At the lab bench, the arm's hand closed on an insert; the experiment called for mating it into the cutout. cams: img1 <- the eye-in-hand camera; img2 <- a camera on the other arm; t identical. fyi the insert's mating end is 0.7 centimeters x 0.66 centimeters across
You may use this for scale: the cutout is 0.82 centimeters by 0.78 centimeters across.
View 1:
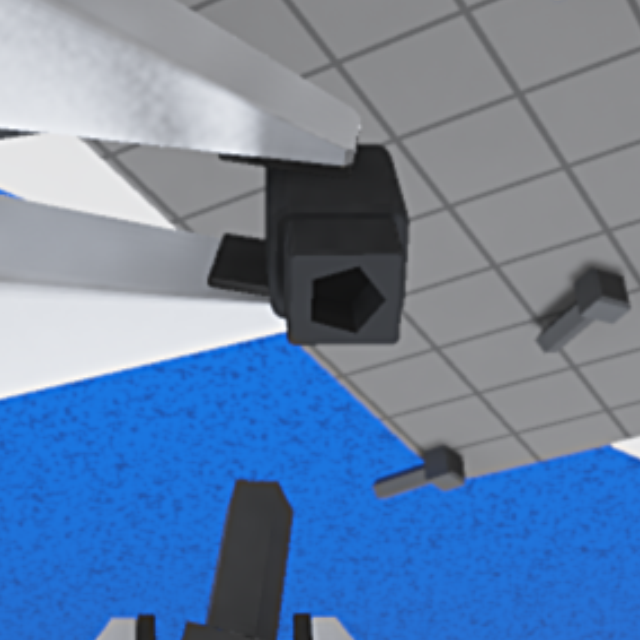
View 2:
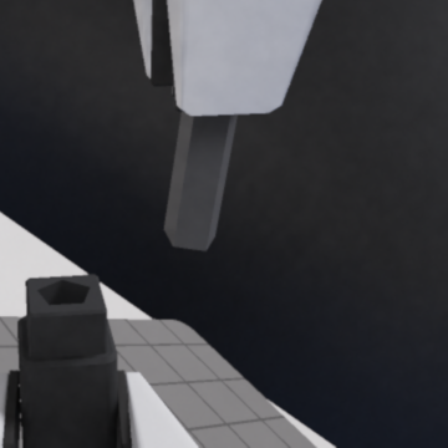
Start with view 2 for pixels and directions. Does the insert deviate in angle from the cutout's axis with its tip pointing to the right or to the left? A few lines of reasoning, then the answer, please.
Tip at (189, 237)
10 mm back along its center line: (200, 171)
If it were straight, that would be at (191, 167)
The difference has a component of 7.7 px to the right
At about 7.74 px/mm, that's 7.7 / 7.74 = 1.0 mm
Its rear end leans asin(1.0 / 10) = 6° that way, so its tip points to the left
Answer: Left
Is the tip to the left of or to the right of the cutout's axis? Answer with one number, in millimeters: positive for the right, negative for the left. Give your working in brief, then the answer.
Tip at (189, 237), cutout at (64, 292)
Gap along the axis ≈ 12.3 mm
Pushed straight in, it lands at (186, 317)
Its miss has a component of 122.1 px to the right
Scale that way ≈ 6.9 px/mm
Offset = 122.1 / 6.9 = 17.7 mm
Answer: 17.7
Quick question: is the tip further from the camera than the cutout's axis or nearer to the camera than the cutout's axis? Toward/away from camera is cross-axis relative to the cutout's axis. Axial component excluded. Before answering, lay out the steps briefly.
View 2: tip at (189, 237), cutout at (64, 292)
View 1: tip at (259, 502), cutout at (344, 300)
Let g be the gap along the axis, d the offset away from view 2's camera, and s the offset to the right in view 2
s ≈ 17.7 mm
In view 2 it looks 7.1 mm out along the axis: 0.88 g + 0.47 d - 0.04 s = 7.1
In view 1 it looks -12.0 mm across the axis (right is positive): 0.94 d - 0.34 s = -12.0
Solving: g = 12.3 mm, d = -6.4 mm
Answer: Nearer
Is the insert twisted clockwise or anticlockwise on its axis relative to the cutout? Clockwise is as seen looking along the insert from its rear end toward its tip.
Clockwise
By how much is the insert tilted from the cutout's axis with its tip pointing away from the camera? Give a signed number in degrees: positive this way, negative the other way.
8
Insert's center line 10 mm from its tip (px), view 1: (247, 576)
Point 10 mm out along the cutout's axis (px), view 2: (63, 231)
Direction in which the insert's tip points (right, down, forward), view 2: [-0.07, 0.90, 0.42]
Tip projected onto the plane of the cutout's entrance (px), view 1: (255, 429)
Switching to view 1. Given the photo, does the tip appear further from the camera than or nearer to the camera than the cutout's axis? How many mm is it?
15.3 mm further
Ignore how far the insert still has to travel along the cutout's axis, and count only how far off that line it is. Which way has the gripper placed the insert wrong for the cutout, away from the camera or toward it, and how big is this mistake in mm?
Away from the camera, 15.3 mm.
